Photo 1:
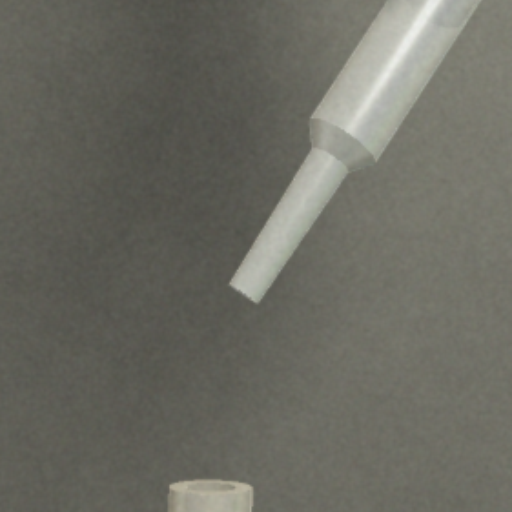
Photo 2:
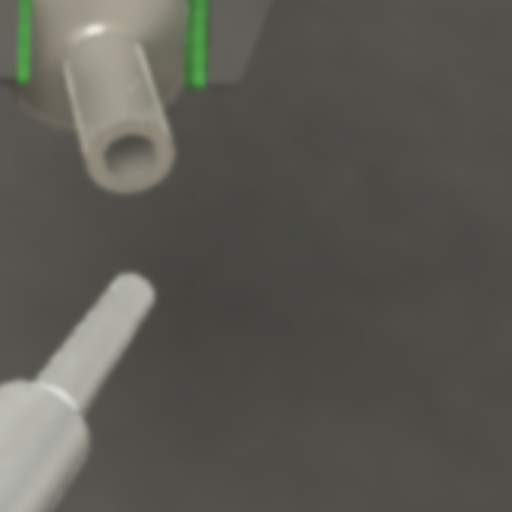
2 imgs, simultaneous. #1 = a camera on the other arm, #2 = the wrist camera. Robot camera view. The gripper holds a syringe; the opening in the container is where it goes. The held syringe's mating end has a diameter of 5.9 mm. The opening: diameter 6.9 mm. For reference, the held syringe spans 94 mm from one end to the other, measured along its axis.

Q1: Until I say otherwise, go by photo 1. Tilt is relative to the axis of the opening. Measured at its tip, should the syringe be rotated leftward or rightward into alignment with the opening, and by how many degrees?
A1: Rightward, 32°

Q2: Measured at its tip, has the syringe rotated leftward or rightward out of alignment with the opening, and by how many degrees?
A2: Leftward, 32°

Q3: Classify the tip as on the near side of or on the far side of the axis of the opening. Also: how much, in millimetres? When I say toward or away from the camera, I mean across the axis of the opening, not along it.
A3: 0 mm
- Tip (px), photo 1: (243, 294)
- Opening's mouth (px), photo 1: (210, 487)
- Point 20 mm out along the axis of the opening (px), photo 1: (214, 341)
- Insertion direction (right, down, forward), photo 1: [-0.03, 1.00, 0.01]
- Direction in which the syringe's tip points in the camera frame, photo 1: [-0.54, 0.84, -0.01]
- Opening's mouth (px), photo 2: (130, 156)
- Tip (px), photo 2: (134, 292)
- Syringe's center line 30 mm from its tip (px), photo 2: (15, 459)
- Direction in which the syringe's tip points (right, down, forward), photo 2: [0.48, -0.45, 0.75]
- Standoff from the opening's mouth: 27 mm
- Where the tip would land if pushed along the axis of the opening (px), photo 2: (100, 158)
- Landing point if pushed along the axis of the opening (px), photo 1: (238, 486)

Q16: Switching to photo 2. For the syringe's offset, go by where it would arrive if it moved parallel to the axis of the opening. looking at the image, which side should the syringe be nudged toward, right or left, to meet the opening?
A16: right

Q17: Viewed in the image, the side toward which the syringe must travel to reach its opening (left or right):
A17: Right
